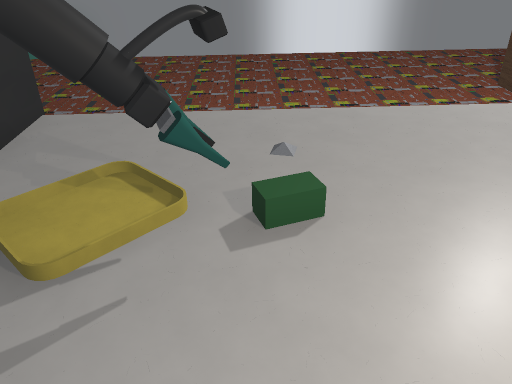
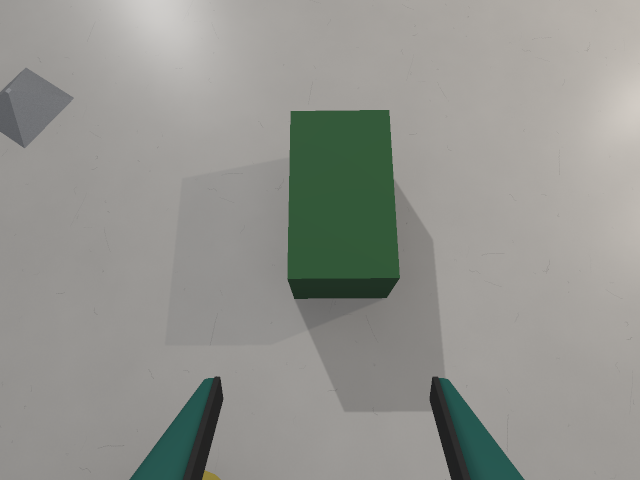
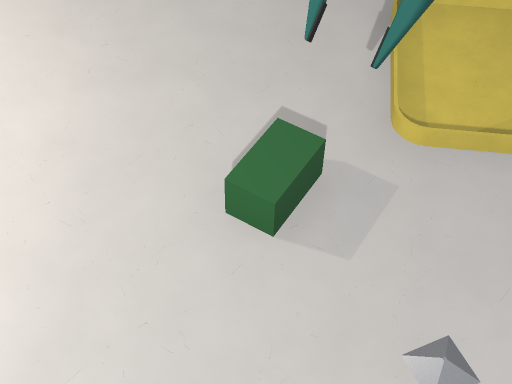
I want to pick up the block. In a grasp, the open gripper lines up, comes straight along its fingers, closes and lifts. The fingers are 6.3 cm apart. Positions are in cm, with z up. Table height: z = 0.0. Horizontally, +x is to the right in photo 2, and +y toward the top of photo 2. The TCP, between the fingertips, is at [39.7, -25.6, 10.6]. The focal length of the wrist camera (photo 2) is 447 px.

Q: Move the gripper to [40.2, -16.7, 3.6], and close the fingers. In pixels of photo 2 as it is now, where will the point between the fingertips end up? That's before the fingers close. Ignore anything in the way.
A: [336, 205]

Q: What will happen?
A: It's held firmly, and lifts cleanly.
